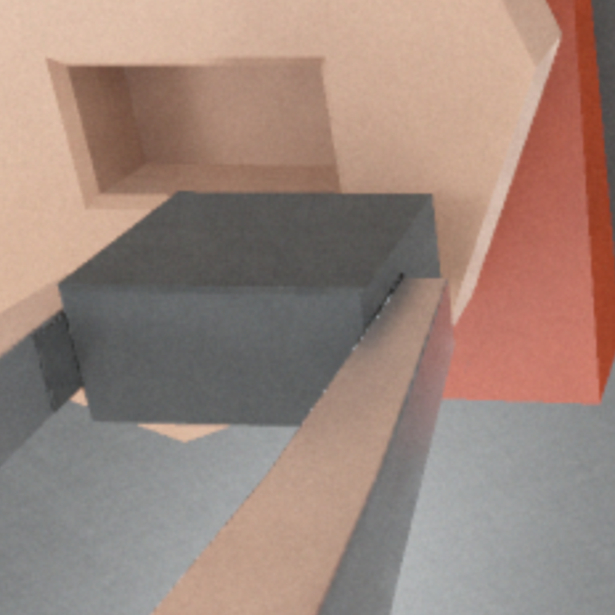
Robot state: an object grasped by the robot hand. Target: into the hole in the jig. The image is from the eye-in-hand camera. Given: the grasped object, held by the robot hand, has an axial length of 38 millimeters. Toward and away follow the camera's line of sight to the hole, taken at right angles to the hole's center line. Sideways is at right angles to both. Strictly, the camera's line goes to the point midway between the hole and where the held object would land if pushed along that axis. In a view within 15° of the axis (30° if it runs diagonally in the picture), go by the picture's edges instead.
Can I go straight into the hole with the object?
No. Swing the object's rear end 3° further from the camera, pivoting on its leading end. Move the object 27.3 mm toward the top of the picture and 1.8 mm further from the camera. Then slide it straight in.
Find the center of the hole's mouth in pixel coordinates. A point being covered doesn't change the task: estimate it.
(200, 136)
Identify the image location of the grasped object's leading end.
(315, 252)
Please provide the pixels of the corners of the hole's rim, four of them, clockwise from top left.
(58, 67), (316, 69), (338, 202), (93, 198)
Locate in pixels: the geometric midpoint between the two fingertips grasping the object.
(264, 306)
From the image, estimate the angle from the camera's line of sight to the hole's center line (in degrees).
35
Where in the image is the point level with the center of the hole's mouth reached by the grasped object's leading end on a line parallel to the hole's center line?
(321, 245)
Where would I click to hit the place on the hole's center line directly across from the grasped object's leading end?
(192, 141)
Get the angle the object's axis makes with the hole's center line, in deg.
3
